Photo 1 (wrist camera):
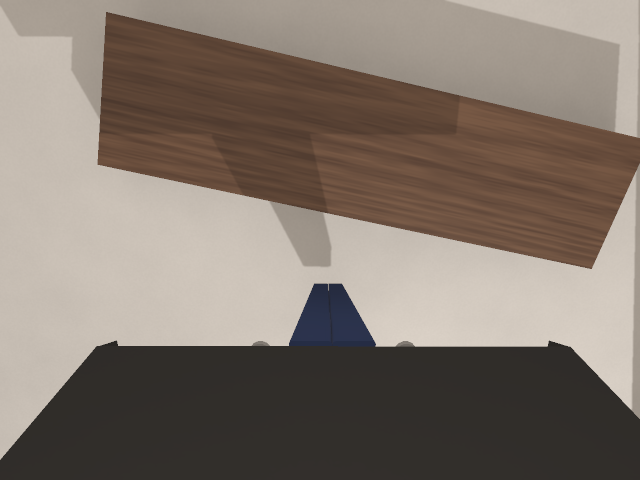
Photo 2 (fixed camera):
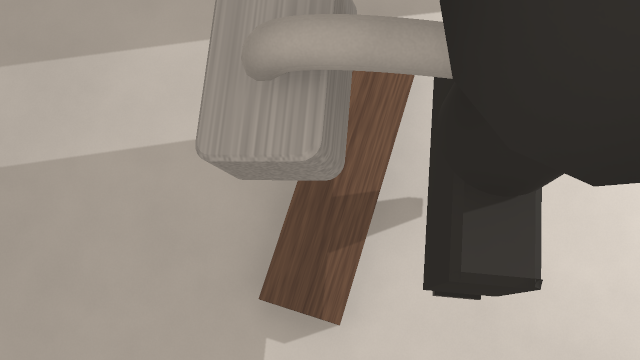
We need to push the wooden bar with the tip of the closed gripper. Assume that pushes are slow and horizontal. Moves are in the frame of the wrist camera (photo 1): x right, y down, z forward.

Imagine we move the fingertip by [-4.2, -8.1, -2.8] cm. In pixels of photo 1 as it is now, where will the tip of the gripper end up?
[187, 31]

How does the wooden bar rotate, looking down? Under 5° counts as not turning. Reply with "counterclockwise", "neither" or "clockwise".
clockwise
